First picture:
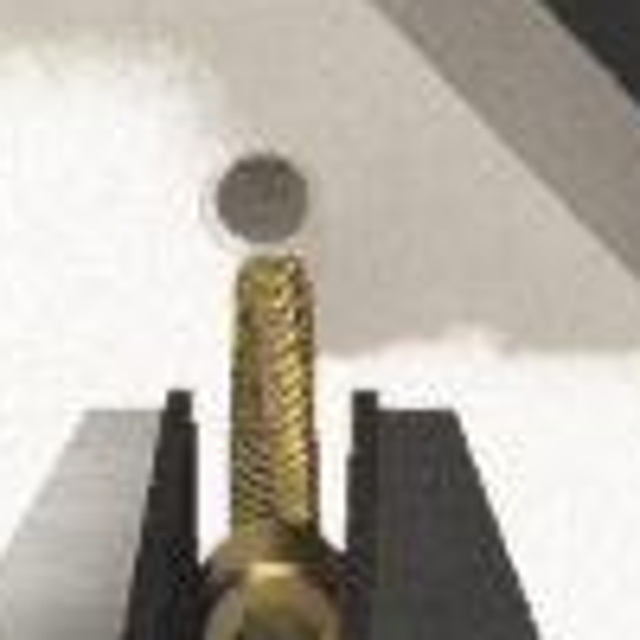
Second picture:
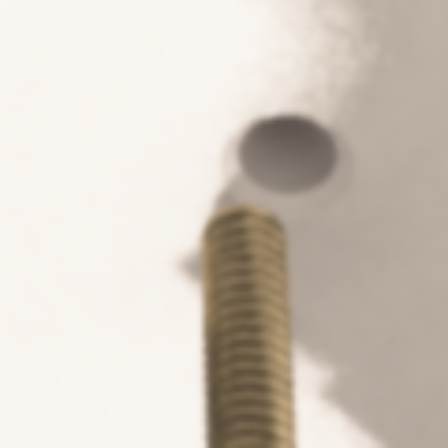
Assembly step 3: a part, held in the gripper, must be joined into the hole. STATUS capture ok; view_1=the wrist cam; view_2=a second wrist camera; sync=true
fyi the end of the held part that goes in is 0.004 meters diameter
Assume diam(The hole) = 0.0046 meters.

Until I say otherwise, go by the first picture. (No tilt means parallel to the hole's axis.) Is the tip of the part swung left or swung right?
It's swung left.
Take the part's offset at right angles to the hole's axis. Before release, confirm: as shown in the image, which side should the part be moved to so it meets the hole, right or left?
Left
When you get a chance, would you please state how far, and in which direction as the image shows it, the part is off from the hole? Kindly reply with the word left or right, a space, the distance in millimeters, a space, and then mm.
right 1 mm
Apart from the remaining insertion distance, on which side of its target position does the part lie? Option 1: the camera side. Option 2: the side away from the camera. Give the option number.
2
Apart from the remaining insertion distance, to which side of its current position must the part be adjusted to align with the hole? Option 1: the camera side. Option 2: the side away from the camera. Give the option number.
1
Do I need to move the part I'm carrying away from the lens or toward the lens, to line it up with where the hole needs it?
I need to move it toward the lens.
